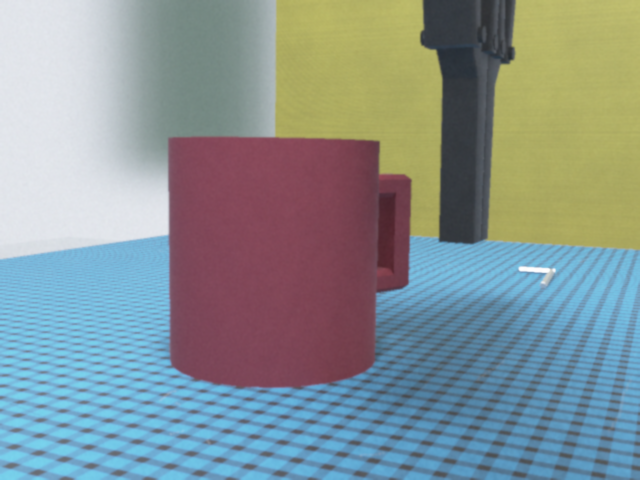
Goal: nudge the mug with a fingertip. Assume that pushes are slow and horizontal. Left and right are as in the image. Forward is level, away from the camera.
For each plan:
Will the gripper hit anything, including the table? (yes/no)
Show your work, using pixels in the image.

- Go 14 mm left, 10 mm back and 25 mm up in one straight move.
Path of the gripper's tip: [463, 240] to [427, 160]
Height above the table: 45 mm to 70 mm
Nothing is in the way.
Answer: no
